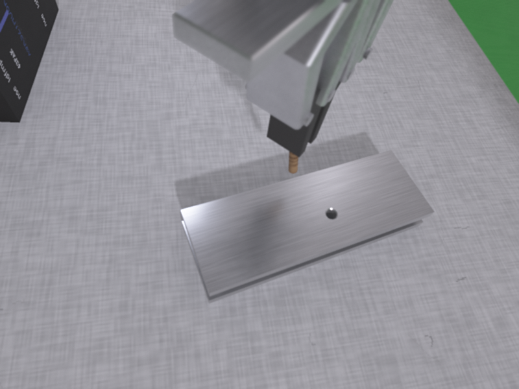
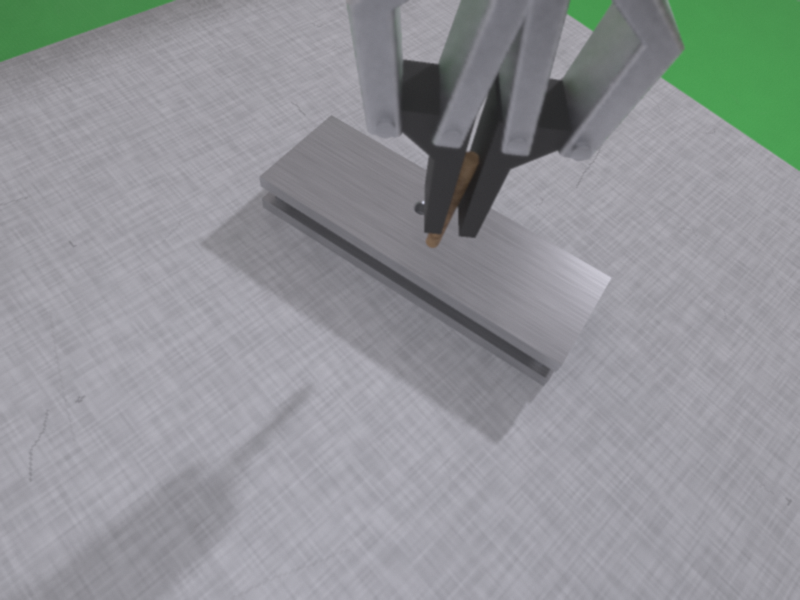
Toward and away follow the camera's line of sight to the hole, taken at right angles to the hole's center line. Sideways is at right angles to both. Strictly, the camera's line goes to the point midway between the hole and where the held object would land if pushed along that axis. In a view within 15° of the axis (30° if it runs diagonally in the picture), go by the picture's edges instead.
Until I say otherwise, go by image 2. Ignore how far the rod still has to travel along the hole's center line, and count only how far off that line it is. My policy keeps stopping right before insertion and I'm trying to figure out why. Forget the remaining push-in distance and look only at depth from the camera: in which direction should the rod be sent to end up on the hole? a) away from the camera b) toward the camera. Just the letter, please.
a
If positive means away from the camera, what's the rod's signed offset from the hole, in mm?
-26.6 mm
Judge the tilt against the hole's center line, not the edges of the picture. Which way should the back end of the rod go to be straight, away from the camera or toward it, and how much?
Away from the camera, 10 degrees.
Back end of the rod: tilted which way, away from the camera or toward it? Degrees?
Toward the camera, 10°
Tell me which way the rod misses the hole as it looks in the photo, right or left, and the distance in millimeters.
Right, 6.6 millimeters
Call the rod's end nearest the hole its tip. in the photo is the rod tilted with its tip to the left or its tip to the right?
left
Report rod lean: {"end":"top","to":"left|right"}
{"end":"top","to":"right"}
